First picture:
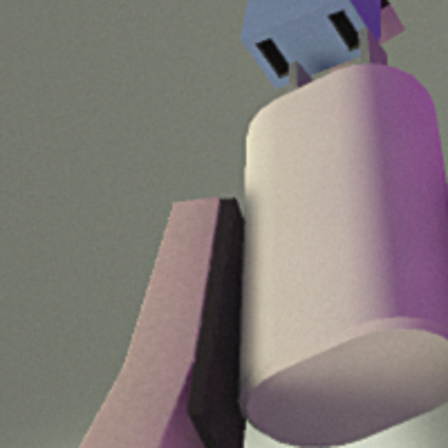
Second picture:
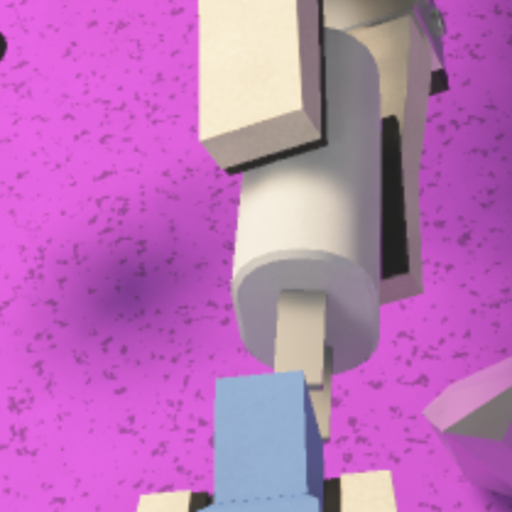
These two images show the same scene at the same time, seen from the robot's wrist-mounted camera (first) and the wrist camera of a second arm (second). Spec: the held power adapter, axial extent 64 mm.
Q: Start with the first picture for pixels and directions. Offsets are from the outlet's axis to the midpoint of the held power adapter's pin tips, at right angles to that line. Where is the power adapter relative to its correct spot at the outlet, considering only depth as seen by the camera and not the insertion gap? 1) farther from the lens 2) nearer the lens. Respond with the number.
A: 1
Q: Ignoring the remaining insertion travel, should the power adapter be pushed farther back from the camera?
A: No.
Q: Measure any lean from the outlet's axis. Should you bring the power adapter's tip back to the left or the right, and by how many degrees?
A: The right, 5°
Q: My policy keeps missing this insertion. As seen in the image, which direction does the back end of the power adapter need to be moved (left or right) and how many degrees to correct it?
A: Left, 5 degrees
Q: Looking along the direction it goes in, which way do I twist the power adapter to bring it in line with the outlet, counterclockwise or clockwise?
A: Twist it 3° clockwise.
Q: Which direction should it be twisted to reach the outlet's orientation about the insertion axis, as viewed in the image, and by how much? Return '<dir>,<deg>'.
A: clockwise,3
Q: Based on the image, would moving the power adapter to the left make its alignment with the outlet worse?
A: No
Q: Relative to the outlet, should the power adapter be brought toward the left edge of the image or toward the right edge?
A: It should be brought toward the left edge.
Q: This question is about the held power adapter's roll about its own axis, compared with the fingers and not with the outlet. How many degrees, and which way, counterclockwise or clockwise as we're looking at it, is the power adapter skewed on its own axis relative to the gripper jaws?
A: 21 degrees counterclockwise
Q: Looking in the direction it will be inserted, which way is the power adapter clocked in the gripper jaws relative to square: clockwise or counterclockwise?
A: Counterclockwise
